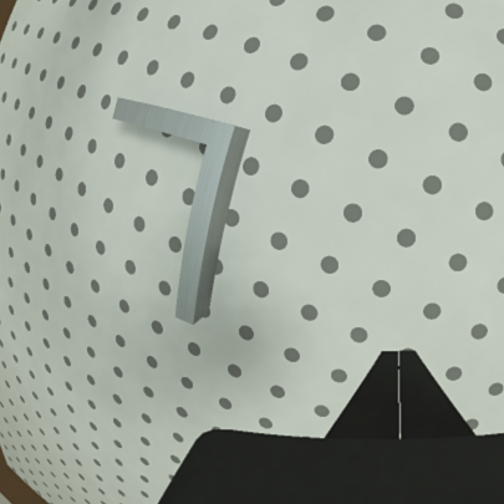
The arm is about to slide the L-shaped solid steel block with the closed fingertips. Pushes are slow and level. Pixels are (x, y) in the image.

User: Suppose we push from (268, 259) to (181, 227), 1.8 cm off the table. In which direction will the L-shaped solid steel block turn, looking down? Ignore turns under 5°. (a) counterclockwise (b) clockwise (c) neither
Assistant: b
